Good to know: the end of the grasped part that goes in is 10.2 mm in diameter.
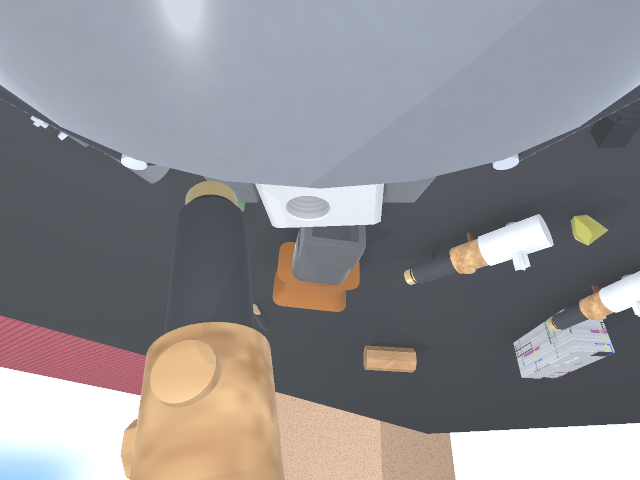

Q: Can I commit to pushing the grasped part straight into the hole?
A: Not yet. Tilt the grasped part's tail end 8° left and 19° farther from the camera, pivoting on its tip. Shift the grasped part 21.0 mm right and 8.2 mm farther from the camera. Then guide it straight in.
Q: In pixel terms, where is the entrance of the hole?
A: [308, 208]
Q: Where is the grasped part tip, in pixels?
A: [212, 200]
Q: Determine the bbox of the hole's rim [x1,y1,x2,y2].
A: [286, 196, 329, 220]
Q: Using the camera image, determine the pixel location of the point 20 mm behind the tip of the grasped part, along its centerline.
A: [211, 274]
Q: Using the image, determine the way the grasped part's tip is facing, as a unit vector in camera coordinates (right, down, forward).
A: [-0.19, -0.70, 0.69]
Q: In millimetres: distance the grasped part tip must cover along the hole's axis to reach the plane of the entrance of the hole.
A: 5.5 mm
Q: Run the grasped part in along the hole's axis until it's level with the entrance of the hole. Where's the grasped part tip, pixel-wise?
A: [215, 178]
